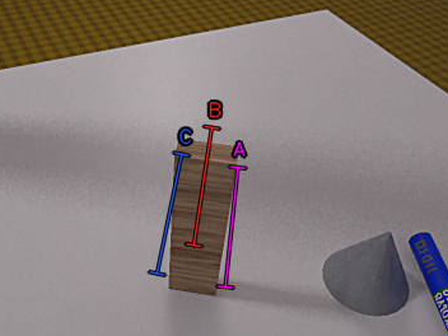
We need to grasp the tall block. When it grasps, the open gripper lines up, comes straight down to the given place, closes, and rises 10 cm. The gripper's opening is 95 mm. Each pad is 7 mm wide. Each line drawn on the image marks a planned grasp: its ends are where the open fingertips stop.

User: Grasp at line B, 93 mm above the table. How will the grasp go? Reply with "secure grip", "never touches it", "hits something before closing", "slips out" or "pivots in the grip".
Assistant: secure grip
